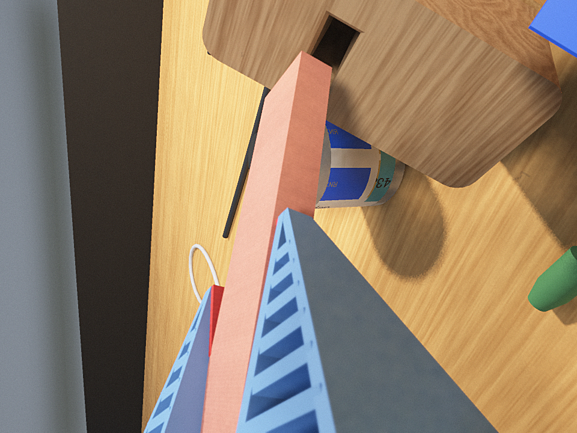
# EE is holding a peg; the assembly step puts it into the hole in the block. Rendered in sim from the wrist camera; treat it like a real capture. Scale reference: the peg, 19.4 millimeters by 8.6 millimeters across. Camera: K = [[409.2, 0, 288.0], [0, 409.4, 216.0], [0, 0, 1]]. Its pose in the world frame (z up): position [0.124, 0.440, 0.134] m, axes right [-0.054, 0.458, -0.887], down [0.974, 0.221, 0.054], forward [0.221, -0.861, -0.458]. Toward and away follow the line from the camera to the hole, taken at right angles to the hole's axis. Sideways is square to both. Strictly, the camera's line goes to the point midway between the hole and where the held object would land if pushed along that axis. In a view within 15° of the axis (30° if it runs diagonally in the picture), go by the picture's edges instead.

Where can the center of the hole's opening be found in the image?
(326, 58)

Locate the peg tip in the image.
(297, 80)

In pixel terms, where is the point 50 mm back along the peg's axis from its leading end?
(266, 262)

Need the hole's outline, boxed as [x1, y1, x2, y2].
[297, 16, 359, 95]

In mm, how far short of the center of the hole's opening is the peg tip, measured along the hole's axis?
10 mm

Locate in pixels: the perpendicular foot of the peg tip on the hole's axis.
(317, 76)

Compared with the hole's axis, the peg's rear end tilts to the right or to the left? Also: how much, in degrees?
Right, 15°

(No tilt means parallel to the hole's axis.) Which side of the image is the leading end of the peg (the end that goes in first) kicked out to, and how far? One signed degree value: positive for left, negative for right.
15°

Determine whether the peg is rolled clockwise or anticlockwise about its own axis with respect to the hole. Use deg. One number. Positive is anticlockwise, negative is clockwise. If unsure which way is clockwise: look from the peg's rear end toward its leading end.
-11

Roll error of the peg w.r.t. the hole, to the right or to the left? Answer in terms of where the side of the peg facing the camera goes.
Right

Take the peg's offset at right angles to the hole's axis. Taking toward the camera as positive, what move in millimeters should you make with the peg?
4 mm

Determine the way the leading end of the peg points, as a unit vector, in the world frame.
[-0.77, -0.52, -0.37]

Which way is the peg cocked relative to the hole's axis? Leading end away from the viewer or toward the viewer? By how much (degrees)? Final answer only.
Toward, 10°

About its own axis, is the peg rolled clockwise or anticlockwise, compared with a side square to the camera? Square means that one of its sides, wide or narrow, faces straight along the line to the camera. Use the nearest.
Clockwise

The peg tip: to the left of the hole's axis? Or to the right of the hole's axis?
Left

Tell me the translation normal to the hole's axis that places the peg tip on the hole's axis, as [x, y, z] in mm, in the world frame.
[-1.0, 4.5, -3.3]

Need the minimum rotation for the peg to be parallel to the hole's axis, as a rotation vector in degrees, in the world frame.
[6, -14, 8]

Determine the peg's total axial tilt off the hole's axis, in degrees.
18°
